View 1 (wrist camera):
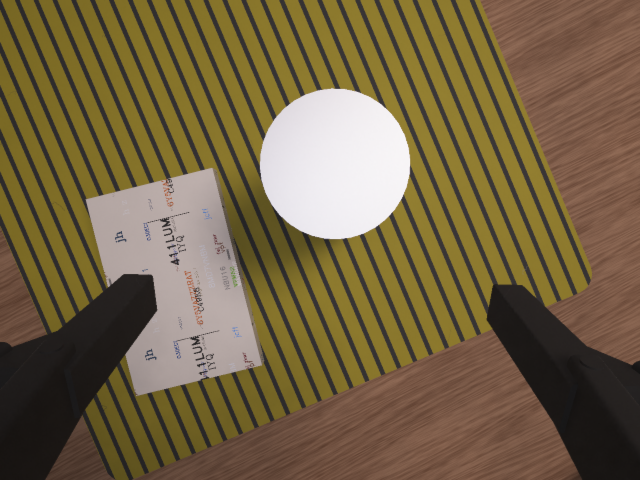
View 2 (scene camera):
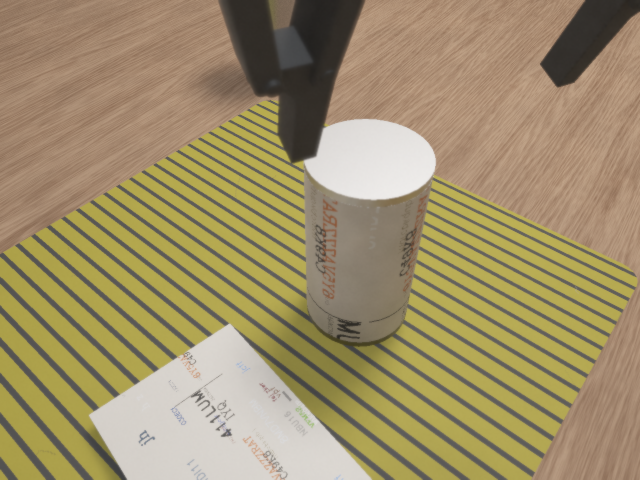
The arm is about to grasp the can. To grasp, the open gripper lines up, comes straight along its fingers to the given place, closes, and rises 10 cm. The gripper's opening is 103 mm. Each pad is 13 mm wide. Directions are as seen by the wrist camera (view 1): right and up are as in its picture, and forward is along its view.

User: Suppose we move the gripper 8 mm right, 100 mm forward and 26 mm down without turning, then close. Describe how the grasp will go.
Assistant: The fingers miss it, and close on air.

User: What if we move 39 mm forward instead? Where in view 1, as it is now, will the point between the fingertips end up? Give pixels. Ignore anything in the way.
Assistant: (321, 284)

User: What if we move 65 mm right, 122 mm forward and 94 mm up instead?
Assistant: (430, 111)

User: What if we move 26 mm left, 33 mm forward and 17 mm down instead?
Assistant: (254, 330)

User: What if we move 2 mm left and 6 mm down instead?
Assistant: (316, 318)

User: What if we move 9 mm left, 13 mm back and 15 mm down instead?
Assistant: (290, 359)

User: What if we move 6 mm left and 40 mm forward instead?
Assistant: (307, 284)

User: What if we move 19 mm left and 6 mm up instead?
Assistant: (258, 277)
